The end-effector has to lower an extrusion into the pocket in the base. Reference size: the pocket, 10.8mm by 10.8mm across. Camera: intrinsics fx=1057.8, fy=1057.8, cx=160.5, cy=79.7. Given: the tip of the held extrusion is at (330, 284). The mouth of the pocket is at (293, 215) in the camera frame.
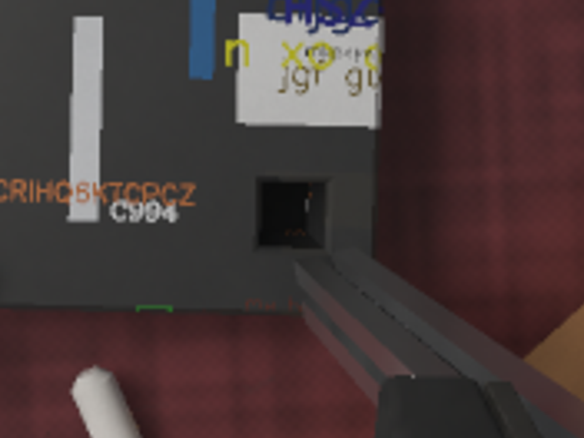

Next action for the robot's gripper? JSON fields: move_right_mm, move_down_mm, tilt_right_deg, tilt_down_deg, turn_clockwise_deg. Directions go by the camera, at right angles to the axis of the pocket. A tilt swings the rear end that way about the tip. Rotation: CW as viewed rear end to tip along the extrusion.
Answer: {"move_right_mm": -4.9, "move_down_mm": -10.1, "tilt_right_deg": -3, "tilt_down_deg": 0, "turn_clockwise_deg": 13}
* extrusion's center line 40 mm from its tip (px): (405, 352)
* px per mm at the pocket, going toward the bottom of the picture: 6.2
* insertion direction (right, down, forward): [-0.02, -0.01, 1.00]
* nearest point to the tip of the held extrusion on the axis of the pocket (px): (299, 220)
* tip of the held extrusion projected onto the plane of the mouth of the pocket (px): (324, 277)
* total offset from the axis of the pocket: 11.2 mm
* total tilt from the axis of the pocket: 3 degrees
